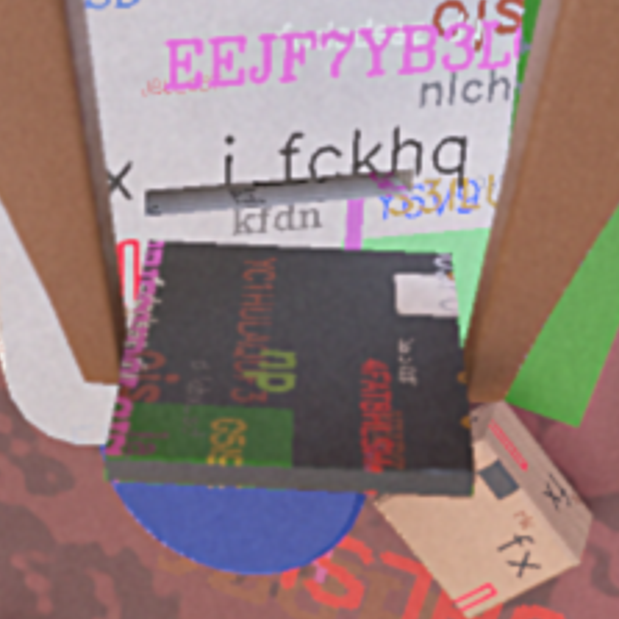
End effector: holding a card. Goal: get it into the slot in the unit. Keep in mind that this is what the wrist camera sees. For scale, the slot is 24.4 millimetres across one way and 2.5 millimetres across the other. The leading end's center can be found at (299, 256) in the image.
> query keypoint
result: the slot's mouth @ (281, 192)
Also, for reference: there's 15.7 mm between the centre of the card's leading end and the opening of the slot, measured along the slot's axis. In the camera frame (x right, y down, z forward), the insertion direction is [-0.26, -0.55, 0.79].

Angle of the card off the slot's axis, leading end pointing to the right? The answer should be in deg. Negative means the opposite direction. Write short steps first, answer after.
Leading end at (299, 256)
30 mm back along its center line: (289, 461)
If it were straight, that would be at (427, 446)
The difference has a component of 131.8 px to the left
At about 14.67 px/mm, that's 131.8 / 14.67 = 9.0 mm
Its rear end leans asin(9.0 / 30) = 17° that way, so its leading end points to the right
=> 17
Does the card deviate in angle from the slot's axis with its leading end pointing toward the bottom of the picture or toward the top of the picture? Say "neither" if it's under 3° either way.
neither
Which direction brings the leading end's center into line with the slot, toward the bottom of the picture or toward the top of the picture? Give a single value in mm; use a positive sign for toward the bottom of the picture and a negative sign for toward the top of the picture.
1.3
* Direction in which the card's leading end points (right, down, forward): [0.04, -0.59, 0.81]
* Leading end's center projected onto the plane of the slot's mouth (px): (248, 181)
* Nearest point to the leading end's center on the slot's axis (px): (334, 267)
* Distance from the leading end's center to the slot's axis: 3.2 mm
